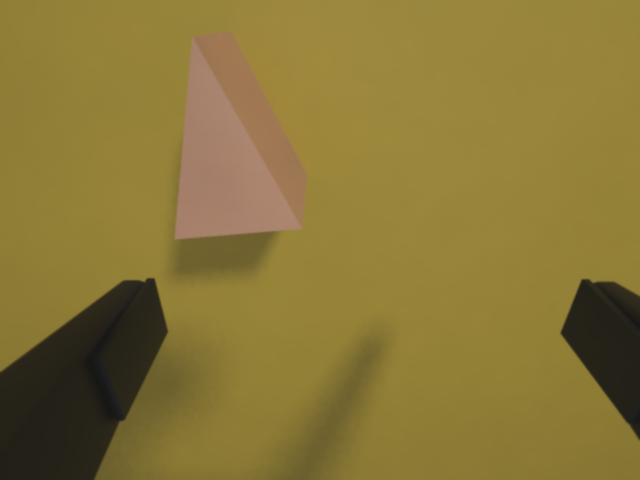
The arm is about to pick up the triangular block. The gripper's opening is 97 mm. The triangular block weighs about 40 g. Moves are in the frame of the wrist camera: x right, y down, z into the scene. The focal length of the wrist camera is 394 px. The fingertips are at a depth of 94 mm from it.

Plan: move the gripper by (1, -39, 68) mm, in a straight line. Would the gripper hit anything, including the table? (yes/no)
yes
